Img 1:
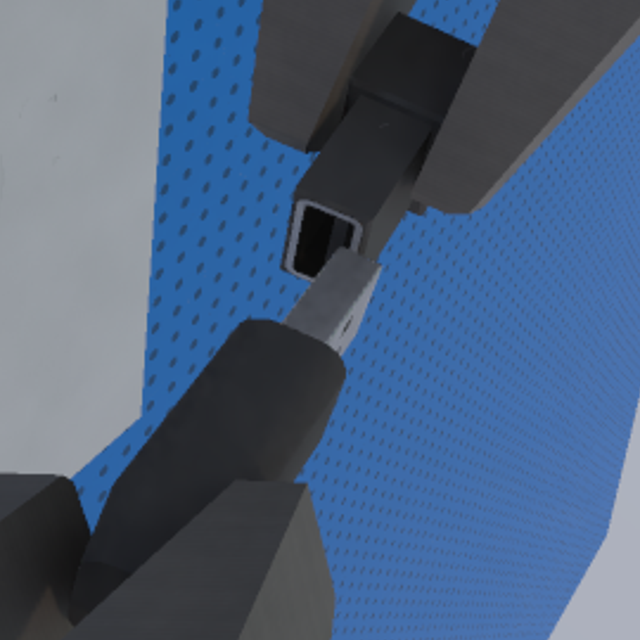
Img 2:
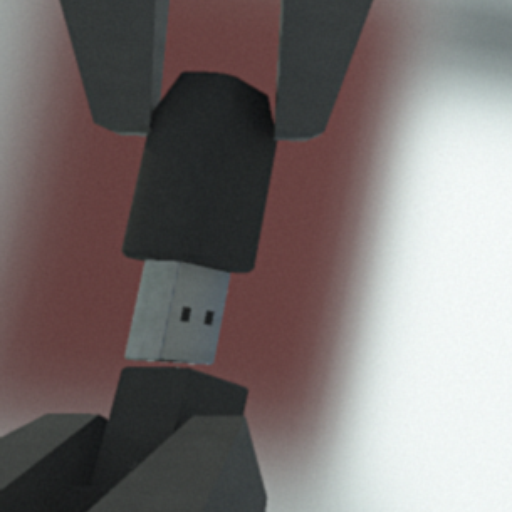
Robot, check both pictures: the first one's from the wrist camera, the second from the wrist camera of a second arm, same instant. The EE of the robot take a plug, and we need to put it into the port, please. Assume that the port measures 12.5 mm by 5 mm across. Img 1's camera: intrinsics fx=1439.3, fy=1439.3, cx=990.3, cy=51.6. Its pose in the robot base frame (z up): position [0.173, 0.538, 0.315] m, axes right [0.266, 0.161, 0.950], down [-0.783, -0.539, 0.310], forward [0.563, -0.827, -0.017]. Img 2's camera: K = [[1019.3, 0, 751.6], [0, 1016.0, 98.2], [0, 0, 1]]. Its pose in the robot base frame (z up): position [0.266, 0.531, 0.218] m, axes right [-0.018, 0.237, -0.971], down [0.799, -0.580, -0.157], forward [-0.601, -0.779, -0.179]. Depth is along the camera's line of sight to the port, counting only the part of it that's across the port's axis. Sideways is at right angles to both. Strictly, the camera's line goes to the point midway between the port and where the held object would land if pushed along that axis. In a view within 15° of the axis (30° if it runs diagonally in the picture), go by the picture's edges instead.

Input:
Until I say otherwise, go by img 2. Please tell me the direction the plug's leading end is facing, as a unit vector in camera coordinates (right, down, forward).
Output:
[-0.04, 0.96, -0.28]
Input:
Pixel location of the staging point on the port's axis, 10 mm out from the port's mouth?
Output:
(209, 295)
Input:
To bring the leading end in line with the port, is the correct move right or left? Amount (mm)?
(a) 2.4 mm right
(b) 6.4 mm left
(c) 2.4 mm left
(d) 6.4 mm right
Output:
a
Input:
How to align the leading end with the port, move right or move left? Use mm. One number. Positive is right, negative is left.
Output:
+2.4
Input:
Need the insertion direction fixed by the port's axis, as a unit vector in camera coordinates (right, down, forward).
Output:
[-0.02, 0.91, -0.41]
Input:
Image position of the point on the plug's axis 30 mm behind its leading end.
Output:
(217, 128)
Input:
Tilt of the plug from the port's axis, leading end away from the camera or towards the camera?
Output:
Away
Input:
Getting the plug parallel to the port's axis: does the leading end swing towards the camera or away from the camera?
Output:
Towards
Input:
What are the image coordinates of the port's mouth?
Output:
(189, 376)
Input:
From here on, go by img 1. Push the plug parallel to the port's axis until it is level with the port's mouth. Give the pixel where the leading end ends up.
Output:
(358, 274)
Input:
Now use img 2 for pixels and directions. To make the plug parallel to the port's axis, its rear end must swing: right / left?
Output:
Right
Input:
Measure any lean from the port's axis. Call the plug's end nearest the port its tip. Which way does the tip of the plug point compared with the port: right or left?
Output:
Right
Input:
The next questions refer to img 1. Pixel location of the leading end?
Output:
(348, 290)
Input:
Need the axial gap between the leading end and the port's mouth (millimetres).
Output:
2.1 mm
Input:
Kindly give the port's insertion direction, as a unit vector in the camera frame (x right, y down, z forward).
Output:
[0.17, -0.67, 0.72]
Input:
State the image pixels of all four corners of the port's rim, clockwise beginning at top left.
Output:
(305, 202), (356, 224), (339, 289), (291, 269)
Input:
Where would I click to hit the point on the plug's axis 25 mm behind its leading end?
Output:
(200, 496)
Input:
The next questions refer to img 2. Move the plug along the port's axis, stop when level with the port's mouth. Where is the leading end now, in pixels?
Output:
(166, 379)
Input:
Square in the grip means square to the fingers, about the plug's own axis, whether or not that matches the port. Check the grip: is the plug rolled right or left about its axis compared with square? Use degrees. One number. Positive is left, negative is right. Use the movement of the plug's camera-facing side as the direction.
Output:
+28
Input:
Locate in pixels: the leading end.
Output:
(170, 362)
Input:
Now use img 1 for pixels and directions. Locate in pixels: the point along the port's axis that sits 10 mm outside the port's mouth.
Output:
(268, 329)
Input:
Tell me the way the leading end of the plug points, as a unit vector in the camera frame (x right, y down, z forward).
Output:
[0.14, -0.56, 0.81]
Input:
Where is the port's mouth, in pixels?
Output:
(323, 247)
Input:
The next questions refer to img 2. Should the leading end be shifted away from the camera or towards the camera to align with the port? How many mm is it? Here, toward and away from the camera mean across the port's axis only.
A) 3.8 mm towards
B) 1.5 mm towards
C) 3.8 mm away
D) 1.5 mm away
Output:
A
